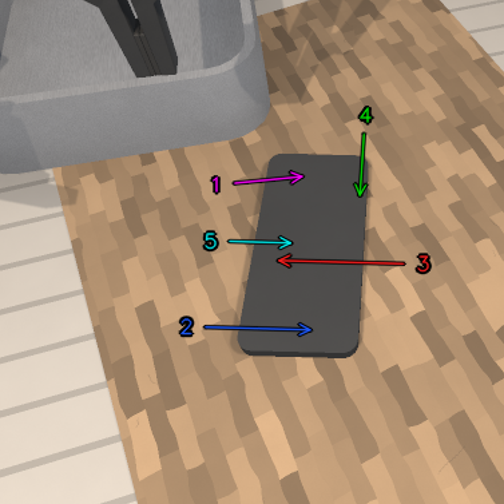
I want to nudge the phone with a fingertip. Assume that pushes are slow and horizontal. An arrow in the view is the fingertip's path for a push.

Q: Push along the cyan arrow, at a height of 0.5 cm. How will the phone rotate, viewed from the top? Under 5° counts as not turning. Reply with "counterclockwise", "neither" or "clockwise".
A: neither

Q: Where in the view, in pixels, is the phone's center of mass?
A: (309, 245)

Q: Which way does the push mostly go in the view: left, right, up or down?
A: right
